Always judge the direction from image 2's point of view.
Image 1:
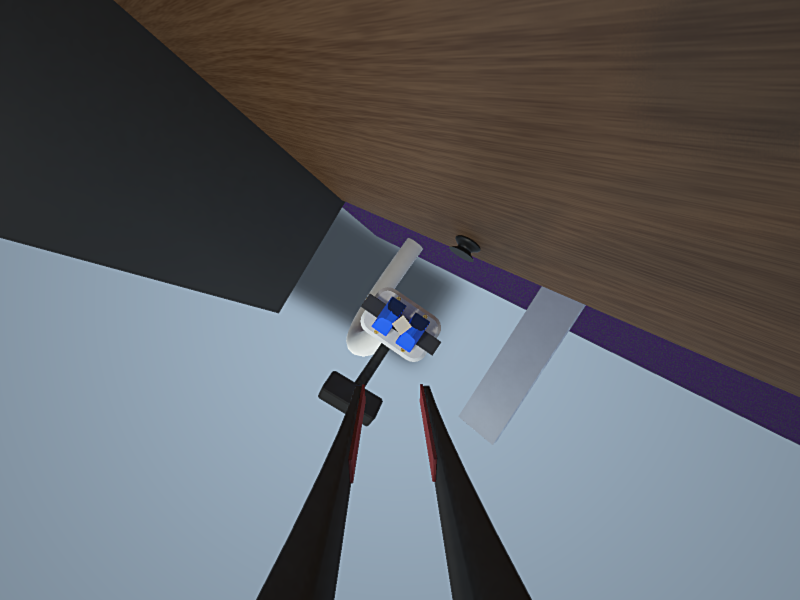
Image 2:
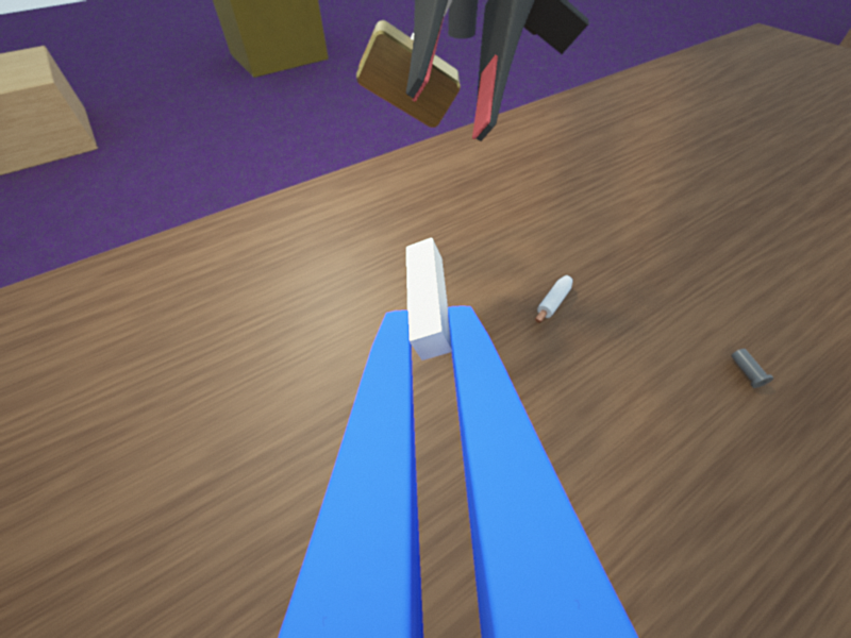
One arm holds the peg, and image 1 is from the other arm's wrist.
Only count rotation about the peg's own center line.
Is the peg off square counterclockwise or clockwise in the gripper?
counterclockwise
